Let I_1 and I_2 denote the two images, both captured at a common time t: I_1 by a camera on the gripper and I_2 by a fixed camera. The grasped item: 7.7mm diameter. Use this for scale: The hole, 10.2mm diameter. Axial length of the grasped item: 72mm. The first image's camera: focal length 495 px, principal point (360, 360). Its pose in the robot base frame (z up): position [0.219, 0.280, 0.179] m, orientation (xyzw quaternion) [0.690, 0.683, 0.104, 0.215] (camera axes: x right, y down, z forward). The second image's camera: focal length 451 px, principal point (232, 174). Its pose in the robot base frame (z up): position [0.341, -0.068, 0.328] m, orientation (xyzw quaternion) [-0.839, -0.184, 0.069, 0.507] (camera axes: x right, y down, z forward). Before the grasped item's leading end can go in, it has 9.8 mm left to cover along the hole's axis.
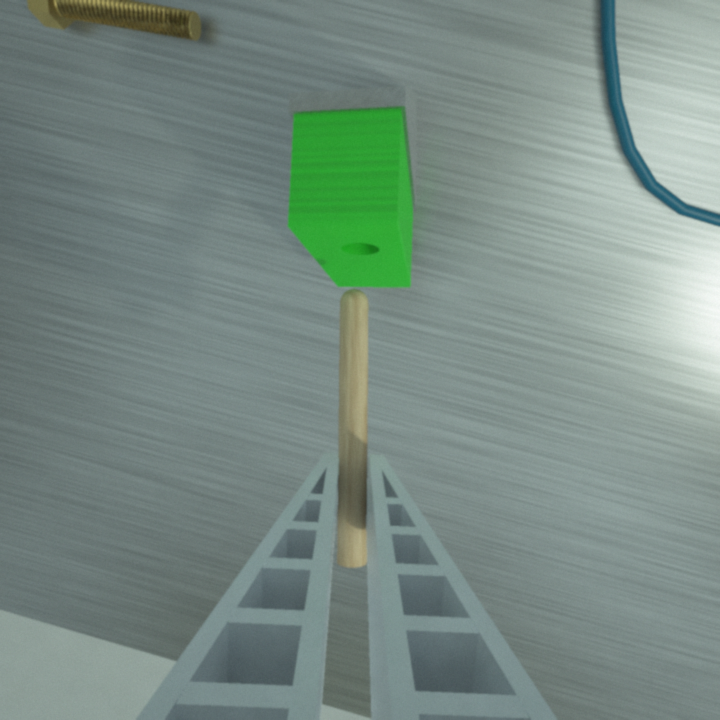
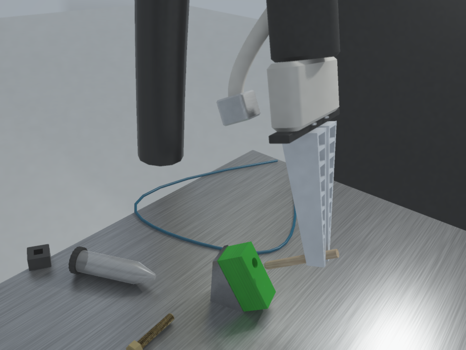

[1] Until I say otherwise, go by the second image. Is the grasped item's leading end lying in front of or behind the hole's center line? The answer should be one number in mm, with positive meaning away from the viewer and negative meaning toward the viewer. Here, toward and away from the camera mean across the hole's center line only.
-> 0
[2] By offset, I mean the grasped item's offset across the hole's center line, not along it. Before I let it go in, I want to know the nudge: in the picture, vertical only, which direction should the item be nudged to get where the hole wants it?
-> Up
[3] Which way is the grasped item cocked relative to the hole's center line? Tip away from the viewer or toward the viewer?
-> toward
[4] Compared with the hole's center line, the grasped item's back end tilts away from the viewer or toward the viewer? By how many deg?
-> away, 2°
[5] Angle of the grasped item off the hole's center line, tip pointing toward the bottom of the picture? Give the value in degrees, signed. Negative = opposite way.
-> 0
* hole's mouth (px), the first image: (360, 249)
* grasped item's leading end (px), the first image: (354, 289)
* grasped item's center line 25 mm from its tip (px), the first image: (353, 381)
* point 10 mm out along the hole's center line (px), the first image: (358, 286)
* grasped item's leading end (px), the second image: (264, 266)
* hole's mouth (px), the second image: (254, 262)
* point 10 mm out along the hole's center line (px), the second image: (263, 261)
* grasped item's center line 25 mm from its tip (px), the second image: (288, 261)
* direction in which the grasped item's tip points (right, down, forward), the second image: [-0.84, 0.25, 0.48]
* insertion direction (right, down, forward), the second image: [-0.83, 0.25, 0.51]
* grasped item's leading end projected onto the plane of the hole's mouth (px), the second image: (255, 267)
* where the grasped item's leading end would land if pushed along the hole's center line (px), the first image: (355, 253)
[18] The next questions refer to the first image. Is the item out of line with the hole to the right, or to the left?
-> left
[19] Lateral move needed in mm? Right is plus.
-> 1 mm
